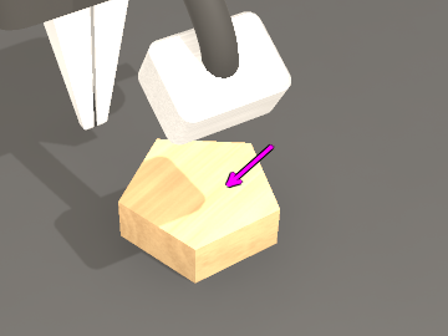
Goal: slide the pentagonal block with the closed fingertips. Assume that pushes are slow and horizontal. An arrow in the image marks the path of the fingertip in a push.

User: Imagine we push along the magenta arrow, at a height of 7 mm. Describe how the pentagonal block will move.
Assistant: It slides along with almost no turn.
